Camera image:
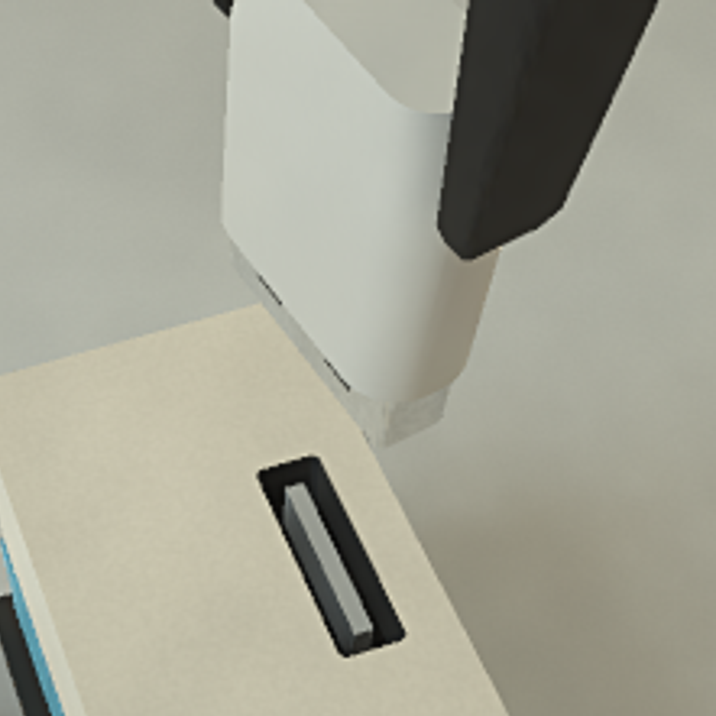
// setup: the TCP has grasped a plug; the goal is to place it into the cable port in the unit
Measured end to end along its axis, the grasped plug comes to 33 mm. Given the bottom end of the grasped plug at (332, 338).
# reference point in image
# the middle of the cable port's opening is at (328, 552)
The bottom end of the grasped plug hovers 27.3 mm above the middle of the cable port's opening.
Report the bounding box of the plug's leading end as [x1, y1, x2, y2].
[226, 232, 444, 454]
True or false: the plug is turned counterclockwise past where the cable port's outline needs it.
True
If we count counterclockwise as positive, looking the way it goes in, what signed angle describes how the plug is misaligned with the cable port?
12°
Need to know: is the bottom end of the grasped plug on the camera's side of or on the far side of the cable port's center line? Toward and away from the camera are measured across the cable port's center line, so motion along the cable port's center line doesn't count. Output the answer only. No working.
far side
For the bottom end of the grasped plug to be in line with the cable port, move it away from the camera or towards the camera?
towards
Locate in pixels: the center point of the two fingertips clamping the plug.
(367, 106)
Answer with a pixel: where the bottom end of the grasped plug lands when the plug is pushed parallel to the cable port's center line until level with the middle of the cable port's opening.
(313, 523)
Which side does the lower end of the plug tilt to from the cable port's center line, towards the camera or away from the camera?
away
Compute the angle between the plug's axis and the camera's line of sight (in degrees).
41°
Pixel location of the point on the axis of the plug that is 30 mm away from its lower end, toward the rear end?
(379, 47)
